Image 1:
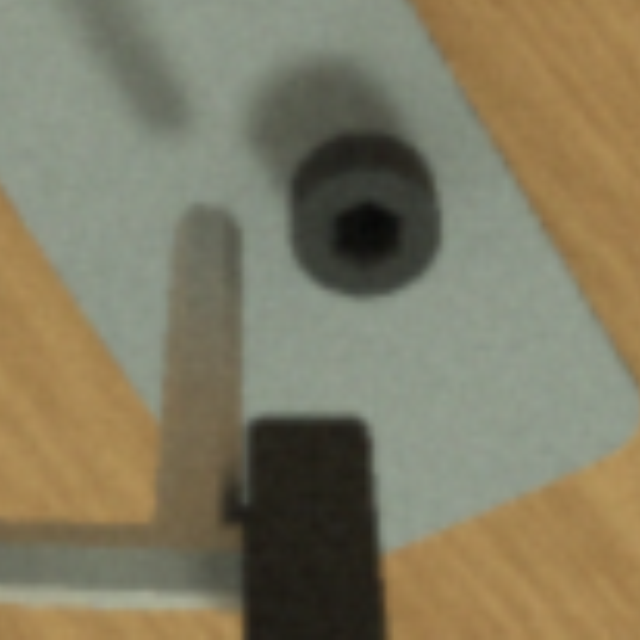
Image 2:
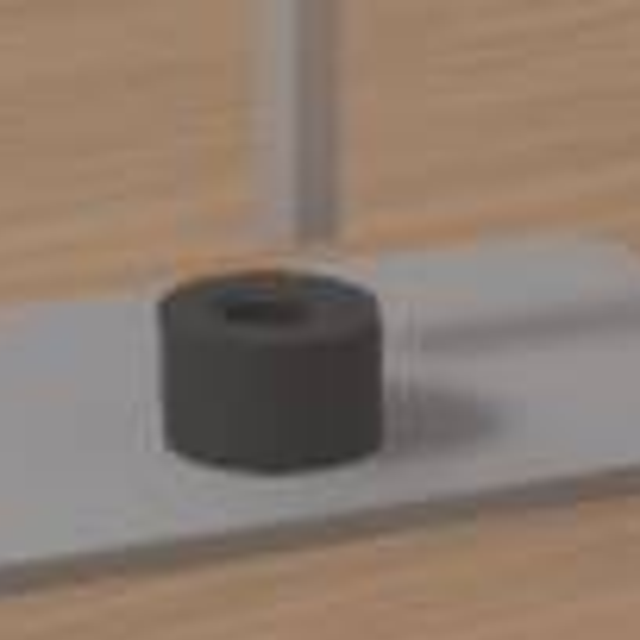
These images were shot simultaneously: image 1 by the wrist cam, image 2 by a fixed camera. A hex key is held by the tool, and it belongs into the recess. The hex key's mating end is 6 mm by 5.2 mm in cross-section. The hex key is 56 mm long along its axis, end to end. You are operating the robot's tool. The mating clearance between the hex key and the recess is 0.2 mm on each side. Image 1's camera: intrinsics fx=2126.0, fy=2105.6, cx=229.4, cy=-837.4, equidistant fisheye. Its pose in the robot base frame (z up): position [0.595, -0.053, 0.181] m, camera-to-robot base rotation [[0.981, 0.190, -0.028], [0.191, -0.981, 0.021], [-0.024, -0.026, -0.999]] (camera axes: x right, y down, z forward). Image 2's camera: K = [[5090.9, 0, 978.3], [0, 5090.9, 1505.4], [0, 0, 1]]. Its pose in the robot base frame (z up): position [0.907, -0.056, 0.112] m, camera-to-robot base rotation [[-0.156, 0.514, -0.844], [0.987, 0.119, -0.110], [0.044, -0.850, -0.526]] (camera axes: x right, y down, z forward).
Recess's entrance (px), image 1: (366,234)
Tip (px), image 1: (208,228)
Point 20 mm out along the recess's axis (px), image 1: (375,345)
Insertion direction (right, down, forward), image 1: [0.02, 0.03, 1.00]
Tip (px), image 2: (299,230)
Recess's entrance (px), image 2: (269,306)
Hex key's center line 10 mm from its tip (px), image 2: (298,71)
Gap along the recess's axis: 0.2 mm
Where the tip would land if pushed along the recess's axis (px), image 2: (299,234)
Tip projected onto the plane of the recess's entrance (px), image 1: (208,227)

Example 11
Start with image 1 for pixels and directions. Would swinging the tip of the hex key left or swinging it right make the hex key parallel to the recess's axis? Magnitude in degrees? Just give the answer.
1° right

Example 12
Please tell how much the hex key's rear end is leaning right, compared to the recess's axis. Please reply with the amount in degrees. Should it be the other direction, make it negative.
1

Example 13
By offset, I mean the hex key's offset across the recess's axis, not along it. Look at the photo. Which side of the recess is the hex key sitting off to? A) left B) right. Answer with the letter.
A

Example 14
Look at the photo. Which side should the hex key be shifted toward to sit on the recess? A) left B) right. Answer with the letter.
B

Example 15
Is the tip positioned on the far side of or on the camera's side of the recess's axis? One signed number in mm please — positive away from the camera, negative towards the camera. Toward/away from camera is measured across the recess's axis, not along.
-0.9

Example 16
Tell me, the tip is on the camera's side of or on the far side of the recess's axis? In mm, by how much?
0.9 mm to the camera's side

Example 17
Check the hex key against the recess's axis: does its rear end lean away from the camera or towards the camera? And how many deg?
1° towards
